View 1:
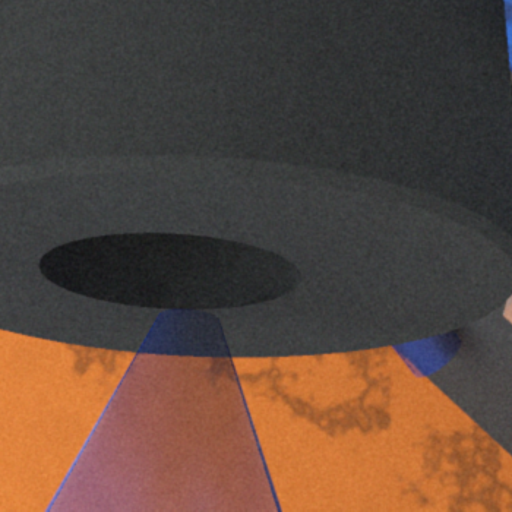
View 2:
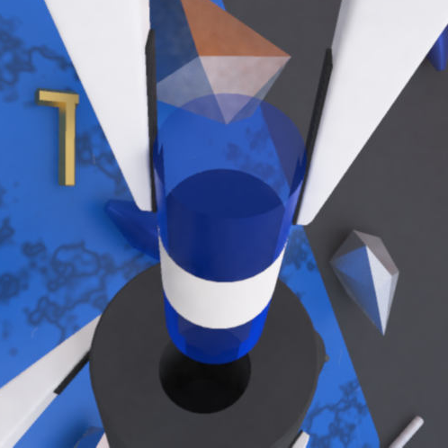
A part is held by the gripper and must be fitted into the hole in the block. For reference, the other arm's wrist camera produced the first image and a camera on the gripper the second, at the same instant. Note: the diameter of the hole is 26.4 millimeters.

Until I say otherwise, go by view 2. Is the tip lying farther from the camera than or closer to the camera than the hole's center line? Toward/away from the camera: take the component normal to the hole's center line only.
Farther
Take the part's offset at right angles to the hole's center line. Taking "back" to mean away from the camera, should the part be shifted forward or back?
forward
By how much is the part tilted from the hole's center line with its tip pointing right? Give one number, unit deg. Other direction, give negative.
0
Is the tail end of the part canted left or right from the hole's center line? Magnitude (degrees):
0°
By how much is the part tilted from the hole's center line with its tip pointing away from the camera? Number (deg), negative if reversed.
5
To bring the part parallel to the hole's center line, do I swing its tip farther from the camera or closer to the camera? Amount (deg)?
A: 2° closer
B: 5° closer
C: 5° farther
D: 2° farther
B
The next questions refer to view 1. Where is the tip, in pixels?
(189, 318)
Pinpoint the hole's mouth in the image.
(171, 275)
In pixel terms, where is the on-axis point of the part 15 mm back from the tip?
(173, 467)
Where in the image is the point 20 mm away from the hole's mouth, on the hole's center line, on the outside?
(157, 484)
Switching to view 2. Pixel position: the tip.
(212, 345)
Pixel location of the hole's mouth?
(205, 367)
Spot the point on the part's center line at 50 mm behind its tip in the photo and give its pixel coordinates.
(219, 270)
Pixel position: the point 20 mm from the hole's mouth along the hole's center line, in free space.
(207, 338)
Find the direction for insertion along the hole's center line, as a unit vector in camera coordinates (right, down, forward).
[-0.11, 0.60, 0.79]
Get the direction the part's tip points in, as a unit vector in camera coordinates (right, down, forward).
[-0.10, 0.53, 0.84]
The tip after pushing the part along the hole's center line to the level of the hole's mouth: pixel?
(212, 349)
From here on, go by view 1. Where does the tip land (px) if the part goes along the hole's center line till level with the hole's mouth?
(190, 291)
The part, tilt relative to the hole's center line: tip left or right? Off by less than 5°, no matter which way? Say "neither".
neither
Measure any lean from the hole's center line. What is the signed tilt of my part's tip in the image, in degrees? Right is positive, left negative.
3°
